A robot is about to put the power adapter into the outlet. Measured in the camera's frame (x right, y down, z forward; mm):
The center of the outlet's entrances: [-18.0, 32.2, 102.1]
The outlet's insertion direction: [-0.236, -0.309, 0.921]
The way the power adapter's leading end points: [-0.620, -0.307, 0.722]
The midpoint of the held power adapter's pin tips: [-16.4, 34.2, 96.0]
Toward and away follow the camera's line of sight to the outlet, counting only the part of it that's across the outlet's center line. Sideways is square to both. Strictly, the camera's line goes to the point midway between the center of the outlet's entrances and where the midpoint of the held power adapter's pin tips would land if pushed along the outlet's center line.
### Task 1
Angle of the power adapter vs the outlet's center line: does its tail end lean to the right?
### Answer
yes
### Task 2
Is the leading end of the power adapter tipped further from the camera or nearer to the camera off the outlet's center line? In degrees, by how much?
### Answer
5° nearer
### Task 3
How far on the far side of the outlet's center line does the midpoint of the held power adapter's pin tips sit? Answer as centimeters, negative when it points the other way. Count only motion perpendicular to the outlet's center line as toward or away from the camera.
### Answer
0.00
